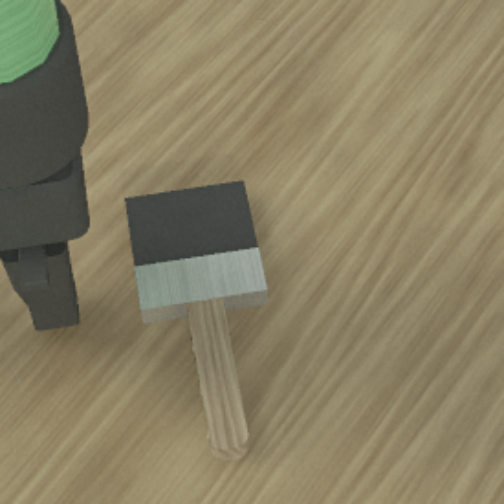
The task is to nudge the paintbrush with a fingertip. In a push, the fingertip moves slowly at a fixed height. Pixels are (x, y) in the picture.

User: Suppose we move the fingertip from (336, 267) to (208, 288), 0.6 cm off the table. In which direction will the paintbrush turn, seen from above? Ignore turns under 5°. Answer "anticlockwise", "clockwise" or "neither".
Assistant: neither

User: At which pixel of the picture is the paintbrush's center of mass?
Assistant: (201, 288)

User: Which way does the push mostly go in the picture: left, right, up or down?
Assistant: left
